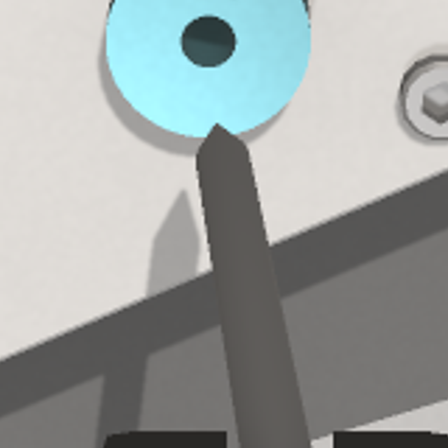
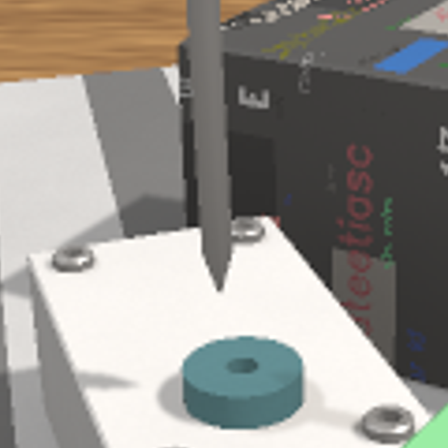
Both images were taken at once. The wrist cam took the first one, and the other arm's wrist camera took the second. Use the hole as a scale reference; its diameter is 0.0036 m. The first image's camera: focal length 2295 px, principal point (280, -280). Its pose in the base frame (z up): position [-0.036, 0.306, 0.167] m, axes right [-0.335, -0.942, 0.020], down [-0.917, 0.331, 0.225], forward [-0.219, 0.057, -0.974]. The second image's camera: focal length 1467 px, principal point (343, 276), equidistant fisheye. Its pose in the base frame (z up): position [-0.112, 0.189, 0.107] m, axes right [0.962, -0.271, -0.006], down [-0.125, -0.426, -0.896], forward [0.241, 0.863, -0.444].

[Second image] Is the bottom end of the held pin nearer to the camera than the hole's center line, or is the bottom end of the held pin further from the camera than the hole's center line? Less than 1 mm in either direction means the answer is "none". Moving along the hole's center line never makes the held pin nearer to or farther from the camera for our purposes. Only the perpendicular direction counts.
none
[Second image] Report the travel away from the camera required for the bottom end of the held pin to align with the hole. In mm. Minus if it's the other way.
0.3
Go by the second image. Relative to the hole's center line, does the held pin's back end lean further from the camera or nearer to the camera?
Nearer
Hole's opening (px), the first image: (208, 41)
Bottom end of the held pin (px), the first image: (216, 127)
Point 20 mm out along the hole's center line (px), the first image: (204, 171)
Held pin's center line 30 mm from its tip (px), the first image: (262, 376)
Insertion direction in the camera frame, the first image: [-0.02, -0.23, 0.97]
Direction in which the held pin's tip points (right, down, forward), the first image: [-0.10, -0.22, 0.97]
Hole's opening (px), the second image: (242, 365)
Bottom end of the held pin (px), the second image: (219, 292)
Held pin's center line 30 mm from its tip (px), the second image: (204, 24)
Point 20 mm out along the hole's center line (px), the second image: (235, 195)
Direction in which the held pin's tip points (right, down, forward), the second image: [0.01, 0.86, 0.51]
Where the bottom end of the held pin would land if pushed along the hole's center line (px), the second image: (223, 367)
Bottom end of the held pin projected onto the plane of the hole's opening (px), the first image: (217, 70)
